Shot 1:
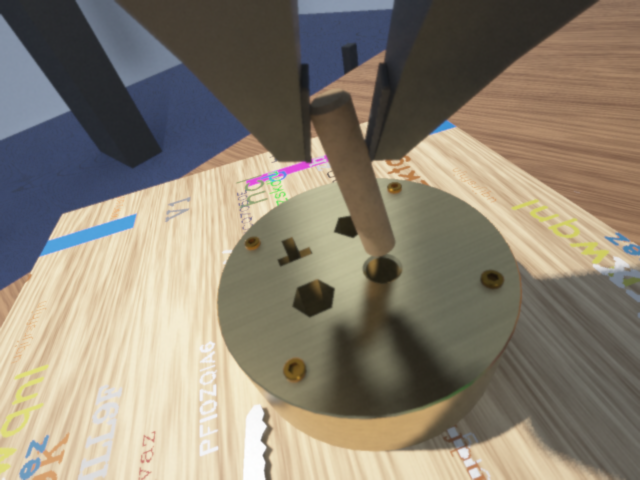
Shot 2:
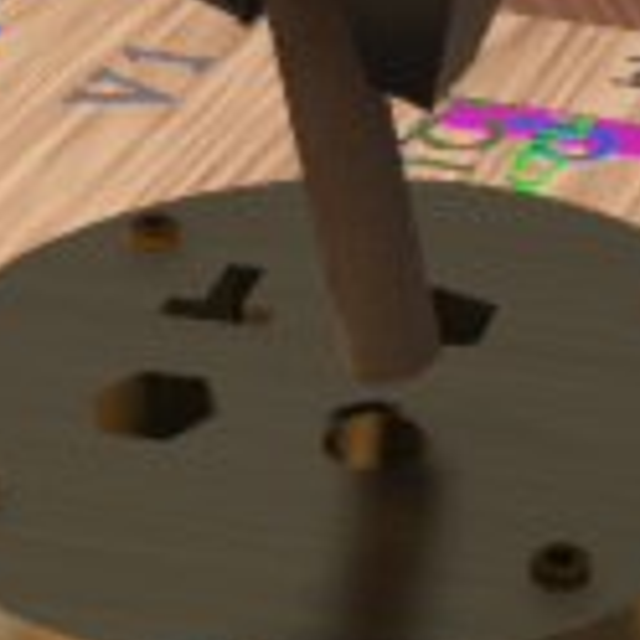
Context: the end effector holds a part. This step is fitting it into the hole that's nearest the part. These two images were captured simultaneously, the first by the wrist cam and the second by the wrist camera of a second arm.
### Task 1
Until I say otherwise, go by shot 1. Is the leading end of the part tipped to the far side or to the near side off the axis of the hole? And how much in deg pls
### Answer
Far side, 1°

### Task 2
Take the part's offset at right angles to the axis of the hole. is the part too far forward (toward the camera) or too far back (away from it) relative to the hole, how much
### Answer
too far back, 3.8 mm

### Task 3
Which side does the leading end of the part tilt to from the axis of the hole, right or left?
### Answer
Right

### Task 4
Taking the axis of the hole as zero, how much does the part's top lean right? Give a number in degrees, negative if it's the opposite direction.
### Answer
-11
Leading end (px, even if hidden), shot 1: (380, 246)
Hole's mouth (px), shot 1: (382, 268)
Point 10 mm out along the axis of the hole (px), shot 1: (380, 246)
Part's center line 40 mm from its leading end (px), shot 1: (340, 136)
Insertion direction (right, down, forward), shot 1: [0.18, 0.71, 0.69]
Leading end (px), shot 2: (396, 368)
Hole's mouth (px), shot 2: (374, 433)
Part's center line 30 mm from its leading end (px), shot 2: (336, 93)
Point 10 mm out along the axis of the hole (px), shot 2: (369, 350)
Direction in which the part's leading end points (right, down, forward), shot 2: [0.15, 0.85, 0.51]
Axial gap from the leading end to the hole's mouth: 6.0 mm
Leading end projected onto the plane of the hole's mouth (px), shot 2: (398, 418)
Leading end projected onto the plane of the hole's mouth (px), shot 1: (381, 259)
